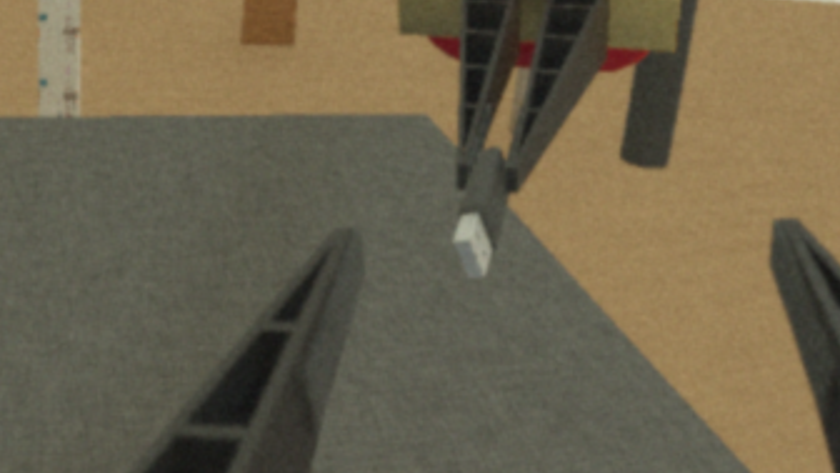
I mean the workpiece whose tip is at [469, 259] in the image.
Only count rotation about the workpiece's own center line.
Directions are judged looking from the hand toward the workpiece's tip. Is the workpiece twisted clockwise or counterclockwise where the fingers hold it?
clockwise
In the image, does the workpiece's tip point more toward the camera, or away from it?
toward
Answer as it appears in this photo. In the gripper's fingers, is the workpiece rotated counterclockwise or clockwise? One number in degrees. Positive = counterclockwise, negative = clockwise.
18
